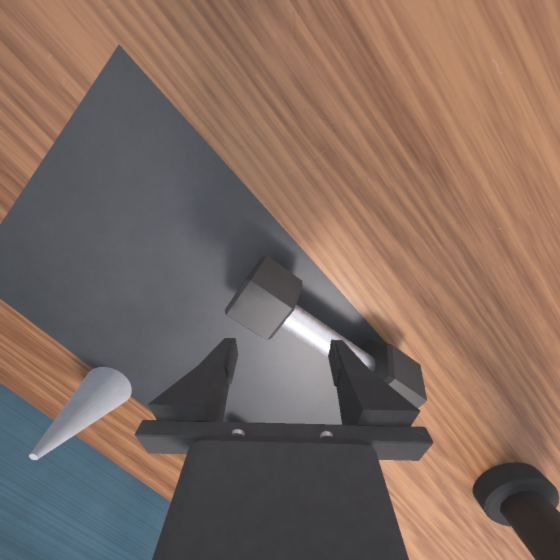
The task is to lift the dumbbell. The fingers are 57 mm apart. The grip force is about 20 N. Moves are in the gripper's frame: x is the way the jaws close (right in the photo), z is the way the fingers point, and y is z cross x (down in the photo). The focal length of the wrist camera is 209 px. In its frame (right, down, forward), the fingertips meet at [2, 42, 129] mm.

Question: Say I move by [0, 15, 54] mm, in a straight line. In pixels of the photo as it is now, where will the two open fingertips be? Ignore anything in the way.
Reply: [251, 309] and [316, 310]

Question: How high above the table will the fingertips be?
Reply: 35 mm

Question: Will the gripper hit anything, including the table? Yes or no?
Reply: Yes

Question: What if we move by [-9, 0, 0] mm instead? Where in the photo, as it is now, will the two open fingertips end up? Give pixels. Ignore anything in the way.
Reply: [222, 345] and [314, 347]
